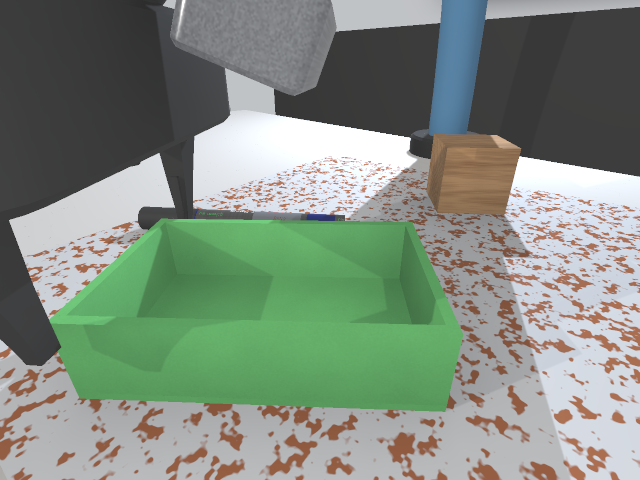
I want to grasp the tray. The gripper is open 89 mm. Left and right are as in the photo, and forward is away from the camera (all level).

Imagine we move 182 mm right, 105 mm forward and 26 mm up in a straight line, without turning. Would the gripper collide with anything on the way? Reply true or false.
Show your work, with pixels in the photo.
Path of the gripper's tip: (136, 270) to (482, 148)
Height above the table: 29 mm to 55 mm
After 9 mm, a finger hits the tray at (78, 323).
Answer: true
